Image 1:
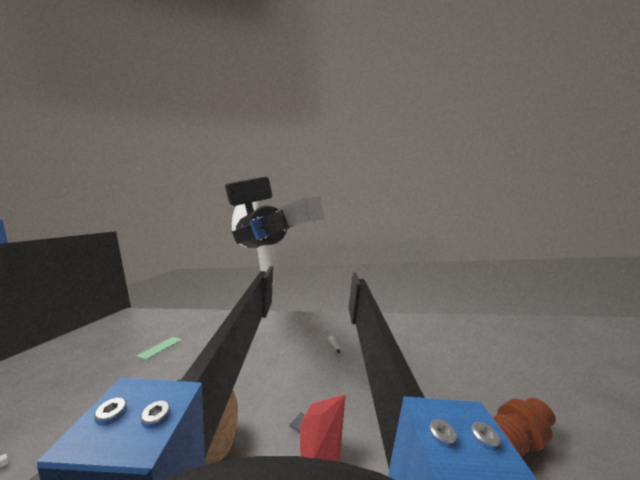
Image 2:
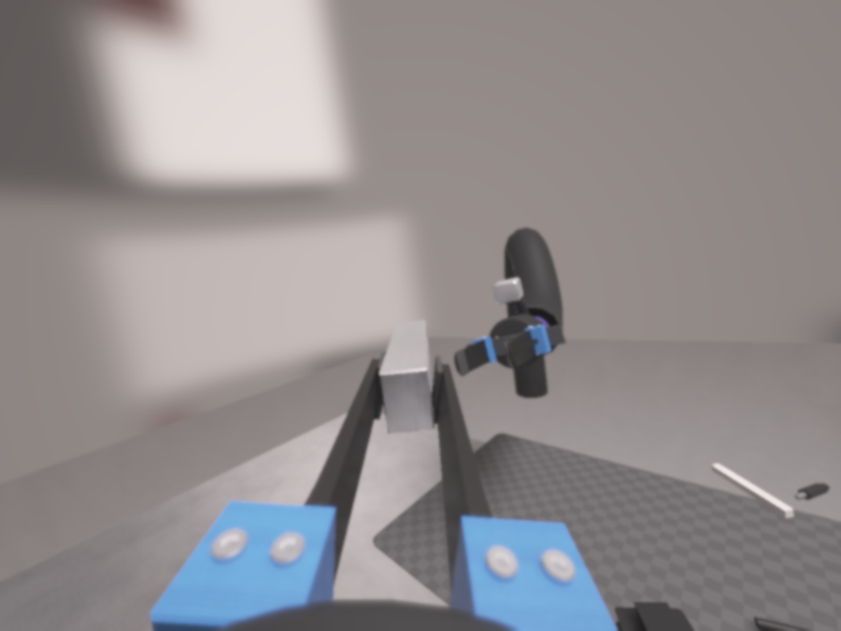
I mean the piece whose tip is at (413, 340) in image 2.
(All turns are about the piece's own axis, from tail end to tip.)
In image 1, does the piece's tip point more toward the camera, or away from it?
toward
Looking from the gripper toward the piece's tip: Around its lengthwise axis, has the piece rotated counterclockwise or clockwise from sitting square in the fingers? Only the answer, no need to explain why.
counterclockwise
